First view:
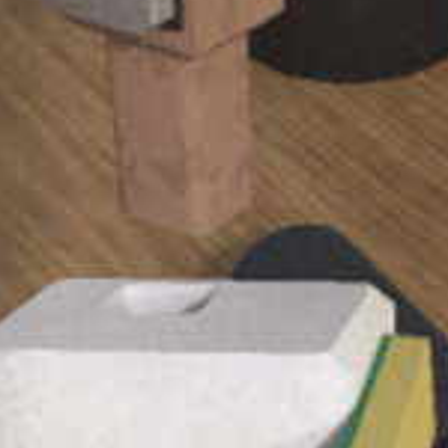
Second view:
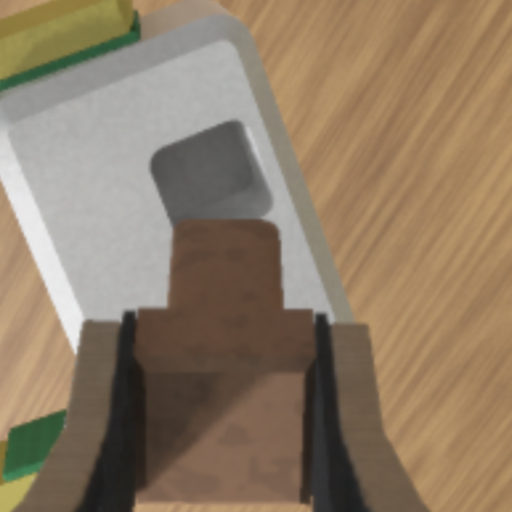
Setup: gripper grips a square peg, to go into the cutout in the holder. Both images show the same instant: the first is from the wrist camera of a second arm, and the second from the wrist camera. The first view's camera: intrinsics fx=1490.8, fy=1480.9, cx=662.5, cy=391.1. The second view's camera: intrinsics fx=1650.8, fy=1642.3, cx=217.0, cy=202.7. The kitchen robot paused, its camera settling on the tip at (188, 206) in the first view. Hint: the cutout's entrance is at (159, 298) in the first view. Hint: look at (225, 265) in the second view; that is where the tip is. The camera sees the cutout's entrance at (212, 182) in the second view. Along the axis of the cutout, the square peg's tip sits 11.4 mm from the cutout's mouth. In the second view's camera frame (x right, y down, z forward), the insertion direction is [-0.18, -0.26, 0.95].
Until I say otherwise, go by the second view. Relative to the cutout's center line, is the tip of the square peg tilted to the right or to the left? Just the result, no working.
Right

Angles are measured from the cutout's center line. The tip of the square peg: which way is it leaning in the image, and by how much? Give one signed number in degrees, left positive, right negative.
-10.9°

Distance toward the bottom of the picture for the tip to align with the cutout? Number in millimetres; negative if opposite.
-5.8

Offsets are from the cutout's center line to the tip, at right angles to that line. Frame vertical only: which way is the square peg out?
Toward the bottom

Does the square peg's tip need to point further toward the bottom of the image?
Yes

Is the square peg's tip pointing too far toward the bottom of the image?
No

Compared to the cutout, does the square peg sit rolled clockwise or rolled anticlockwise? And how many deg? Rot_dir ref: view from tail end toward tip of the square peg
19.6° clockwise

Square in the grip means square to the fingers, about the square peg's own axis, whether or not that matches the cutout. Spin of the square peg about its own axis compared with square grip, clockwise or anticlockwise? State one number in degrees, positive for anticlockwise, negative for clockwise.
0.0
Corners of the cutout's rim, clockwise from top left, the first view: (90, 313), (126, 283), (224, 284), (195, 314)
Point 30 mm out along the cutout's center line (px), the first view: (129, 30)
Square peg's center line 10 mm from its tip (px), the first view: (183, 123)
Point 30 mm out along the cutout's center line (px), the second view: (272, 263)
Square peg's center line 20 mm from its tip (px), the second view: (224, 369)
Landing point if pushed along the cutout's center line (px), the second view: (205, 234)
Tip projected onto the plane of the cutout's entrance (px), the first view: (198, 306)

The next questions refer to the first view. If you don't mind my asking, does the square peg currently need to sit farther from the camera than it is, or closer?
farther

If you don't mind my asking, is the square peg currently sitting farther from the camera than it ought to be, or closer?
closer
